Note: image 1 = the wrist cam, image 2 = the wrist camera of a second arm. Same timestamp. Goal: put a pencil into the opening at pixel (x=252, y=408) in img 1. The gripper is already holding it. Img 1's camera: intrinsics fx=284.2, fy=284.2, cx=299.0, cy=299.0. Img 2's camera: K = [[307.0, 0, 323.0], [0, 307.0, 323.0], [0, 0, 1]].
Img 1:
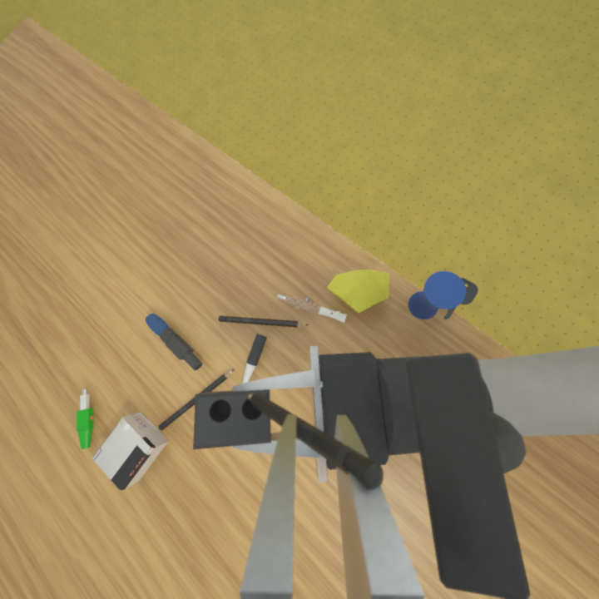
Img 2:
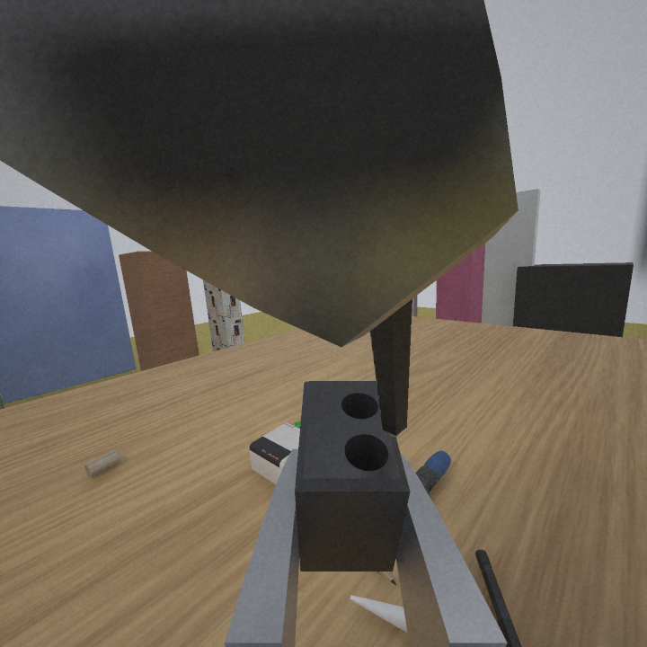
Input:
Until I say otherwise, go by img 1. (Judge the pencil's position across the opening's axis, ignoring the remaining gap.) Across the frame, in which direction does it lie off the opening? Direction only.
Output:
left
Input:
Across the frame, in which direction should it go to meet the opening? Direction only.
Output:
right
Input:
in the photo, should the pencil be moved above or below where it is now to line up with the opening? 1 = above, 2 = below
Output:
2
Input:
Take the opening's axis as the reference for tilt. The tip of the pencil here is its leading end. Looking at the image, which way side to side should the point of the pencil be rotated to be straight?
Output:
Right
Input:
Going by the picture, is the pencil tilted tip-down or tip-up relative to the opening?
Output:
tip-up
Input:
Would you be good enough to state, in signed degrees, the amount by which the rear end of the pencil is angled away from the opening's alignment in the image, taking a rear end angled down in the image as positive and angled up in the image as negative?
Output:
+10°
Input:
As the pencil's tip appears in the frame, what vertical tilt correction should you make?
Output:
Tip tilted down
